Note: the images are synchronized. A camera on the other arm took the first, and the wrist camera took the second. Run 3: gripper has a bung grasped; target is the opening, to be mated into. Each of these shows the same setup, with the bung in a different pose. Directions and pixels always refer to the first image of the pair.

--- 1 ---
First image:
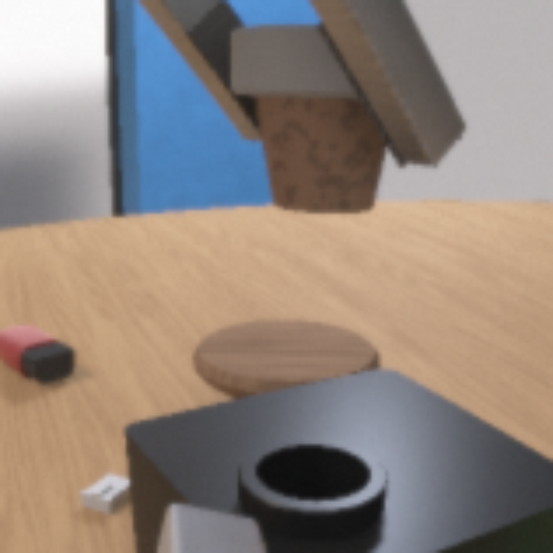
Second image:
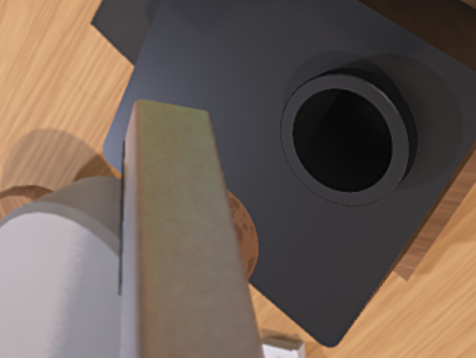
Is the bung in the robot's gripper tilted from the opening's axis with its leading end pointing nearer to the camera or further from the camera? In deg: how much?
0 deg

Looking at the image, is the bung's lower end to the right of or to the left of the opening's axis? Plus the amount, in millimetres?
0.0 mm
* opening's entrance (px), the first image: [313, 471]
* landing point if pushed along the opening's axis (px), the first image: [313, 471]
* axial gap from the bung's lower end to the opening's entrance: 56.4 mm

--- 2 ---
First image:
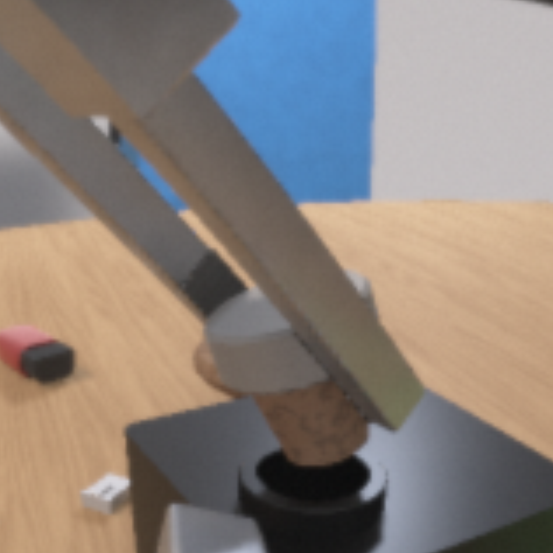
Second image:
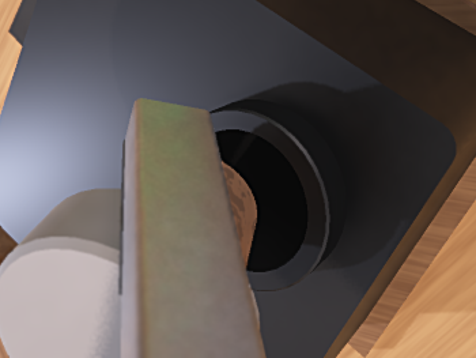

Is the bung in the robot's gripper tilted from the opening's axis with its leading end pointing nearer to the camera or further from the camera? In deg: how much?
further, 3 deg

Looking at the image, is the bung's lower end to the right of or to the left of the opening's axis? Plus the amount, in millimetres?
right, 2.7 mm
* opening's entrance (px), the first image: [313, 471]
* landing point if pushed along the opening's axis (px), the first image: [326, 465]
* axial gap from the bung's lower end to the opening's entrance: 5.8 mm

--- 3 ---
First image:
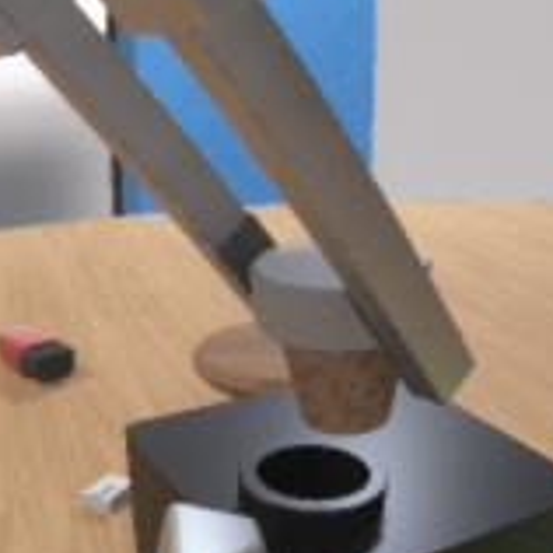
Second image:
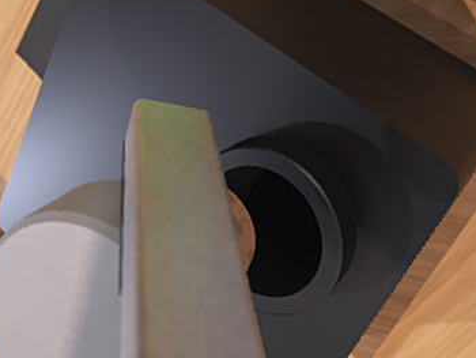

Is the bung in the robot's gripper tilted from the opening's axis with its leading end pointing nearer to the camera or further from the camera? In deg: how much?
further, 4 deg

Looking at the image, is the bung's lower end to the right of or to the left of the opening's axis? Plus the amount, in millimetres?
right, 6.1 mm
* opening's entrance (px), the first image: [313, 471]
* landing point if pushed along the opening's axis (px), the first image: [341, 473]
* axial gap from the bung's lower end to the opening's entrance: 14.1 mm

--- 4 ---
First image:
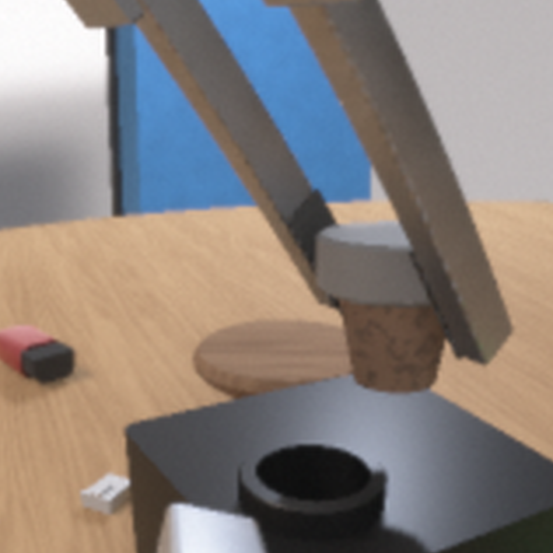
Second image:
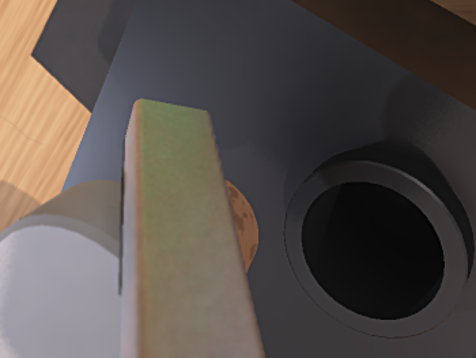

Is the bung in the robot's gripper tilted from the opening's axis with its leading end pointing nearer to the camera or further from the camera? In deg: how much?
nearer, 2 deg

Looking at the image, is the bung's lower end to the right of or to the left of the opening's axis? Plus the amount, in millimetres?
right, 16.3 mm
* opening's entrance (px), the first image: [313, 471]
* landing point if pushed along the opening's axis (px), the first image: [389, 440]
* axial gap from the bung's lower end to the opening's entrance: 15.4 mm

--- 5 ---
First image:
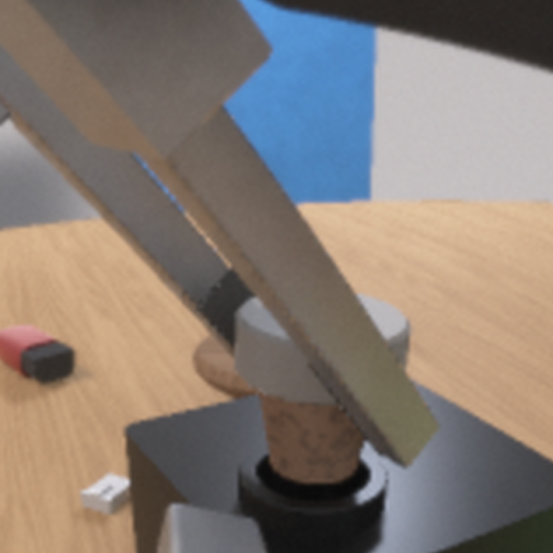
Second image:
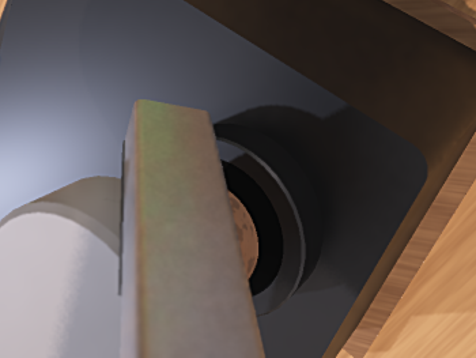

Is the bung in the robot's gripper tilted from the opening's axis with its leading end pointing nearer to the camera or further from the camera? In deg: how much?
further, 2 deg

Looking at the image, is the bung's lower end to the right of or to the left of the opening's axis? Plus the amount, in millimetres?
left, 0.1 mm
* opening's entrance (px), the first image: [313, 471]
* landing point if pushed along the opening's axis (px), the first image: [313, 471]
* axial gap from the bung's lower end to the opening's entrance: 2.5 mm
